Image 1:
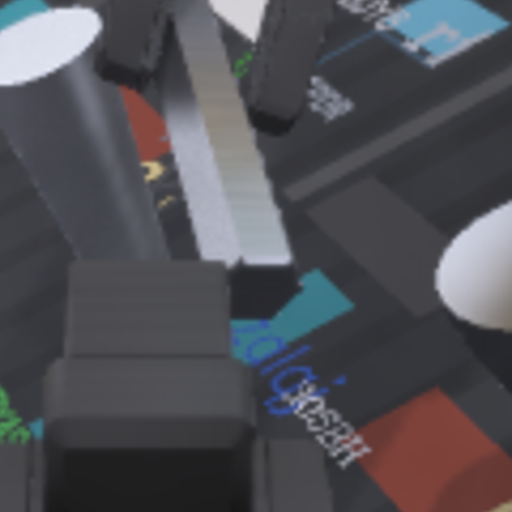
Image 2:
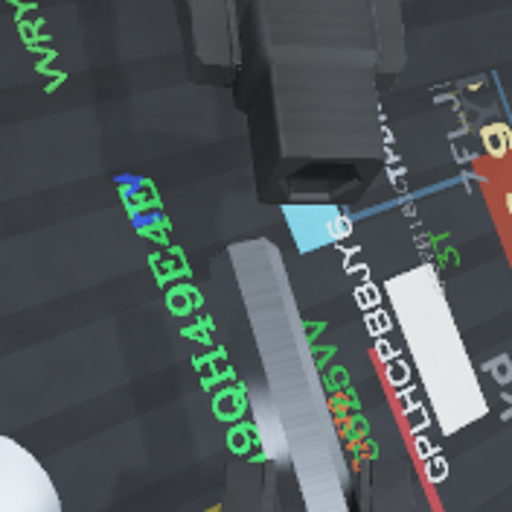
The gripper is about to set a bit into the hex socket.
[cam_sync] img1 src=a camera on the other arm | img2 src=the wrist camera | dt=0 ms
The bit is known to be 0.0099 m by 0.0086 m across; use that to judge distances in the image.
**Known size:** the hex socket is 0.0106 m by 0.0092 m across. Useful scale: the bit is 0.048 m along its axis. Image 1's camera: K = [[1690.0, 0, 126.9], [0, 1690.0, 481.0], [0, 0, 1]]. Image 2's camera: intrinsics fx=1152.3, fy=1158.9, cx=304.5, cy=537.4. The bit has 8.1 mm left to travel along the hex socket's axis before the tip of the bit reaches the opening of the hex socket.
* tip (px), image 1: (258, 292)
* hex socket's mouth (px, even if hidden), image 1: (148, 314)
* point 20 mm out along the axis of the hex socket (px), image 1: (147, 186)
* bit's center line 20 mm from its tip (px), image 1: (221, 167)
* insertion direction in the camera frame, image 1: [-0.01, 0.73, -0.69]
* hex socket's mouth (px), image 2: (320, 182)
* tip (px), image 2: (241, 251)
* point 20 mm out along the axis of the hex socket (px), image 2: (340, 322)
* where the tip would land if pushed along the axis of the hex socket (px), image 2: (234, 195)
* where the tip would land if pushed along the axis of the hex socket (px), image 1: (262, 346)

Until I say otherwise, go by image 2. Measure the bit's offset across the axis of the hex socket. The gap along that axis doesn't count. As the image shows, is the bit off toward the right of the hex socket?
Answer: No

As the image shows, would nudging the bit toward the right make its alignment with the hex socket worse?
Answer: No

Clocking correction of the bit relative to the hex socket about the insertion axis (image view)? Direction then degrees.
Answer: CW 10 deg

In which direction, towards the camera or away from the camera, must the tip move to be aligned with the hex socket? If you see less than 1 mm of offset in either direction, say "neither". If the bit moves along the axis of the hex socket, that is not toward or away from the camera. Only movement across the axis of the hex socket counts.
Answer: neither

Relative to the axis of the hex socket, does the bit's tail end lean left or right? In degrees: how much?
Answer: 9 deg right

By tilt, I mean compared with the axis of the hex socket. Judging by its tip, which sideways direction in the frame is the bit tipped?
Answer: Left

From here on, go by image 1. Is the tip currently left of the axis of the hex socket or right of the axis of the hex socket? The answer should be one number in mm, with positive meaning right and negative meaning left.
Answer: 11

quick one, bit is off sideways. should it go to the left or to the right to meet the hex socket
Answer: to the left
